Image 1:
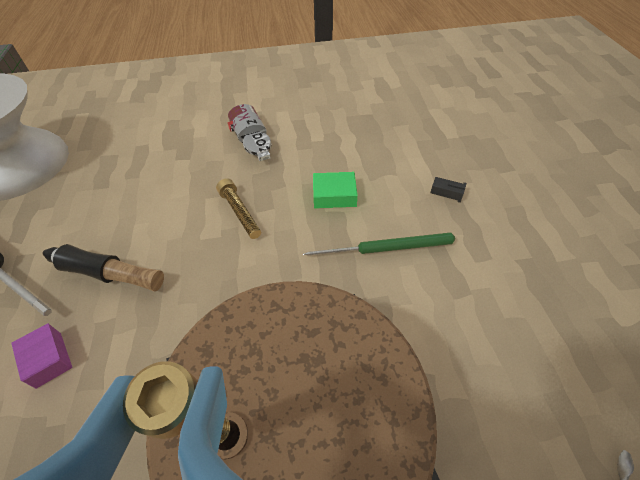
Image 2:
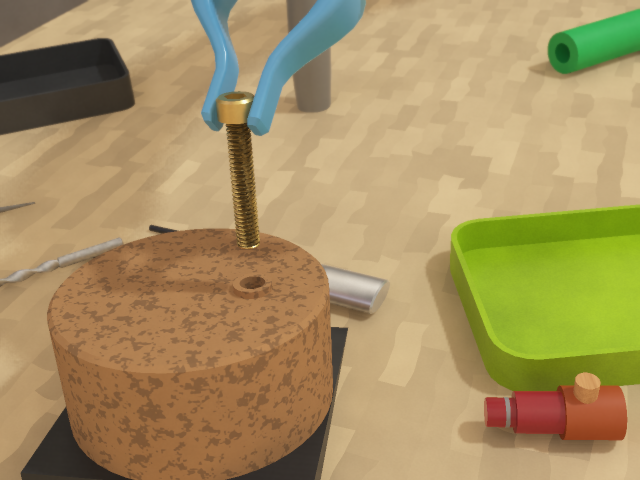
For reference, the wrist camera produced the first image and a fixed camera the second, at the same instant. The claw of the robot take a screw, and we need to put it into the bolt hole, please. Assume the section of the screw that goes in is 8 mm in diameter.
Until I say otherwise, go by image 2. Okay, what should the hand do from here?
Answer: It's lined up and straight, so slide it straight in.
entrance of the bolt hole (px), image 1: [225, 434]
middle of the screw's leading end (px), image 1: [216, 429]
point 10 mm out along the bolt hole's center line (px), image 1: [219, 431]
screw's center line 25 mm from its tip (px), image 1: [194, 417]
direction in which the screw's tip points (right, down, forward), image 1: [-0.01, 0.53, 0.85]
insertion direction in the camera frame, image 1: [-0.01, 0.52, 0.85]
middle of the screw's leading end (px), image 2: [248, 244]
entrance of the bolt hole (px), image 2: [252, 282]
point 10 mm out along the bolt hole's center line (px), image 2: [250, 256]
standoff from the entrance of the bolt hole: 14.8 mm
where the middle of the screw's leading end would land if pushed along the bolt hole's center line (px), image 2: [252, 282]
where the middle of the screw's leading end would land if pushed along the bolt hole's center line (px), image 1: [226, 434]
